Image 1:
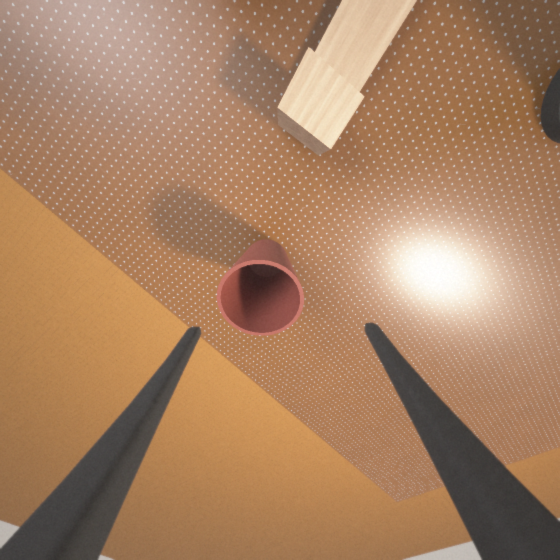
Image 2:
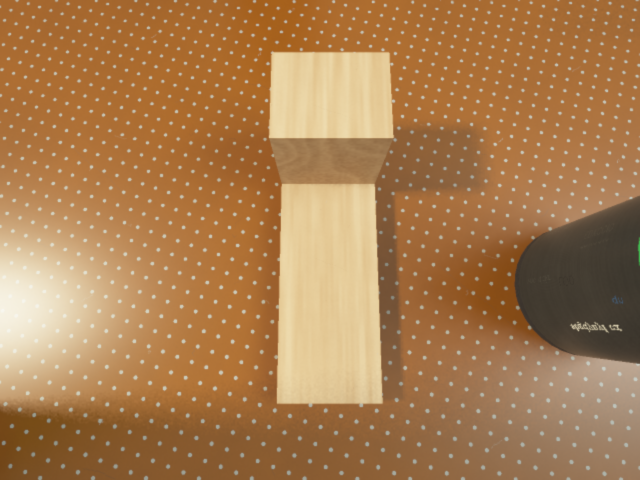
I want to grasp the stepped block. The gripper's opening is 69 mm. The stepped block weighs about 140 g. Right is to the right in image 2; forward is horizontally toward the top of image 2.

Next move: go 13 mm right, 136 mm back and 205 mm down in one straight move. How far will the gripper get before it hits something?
About 192 mm
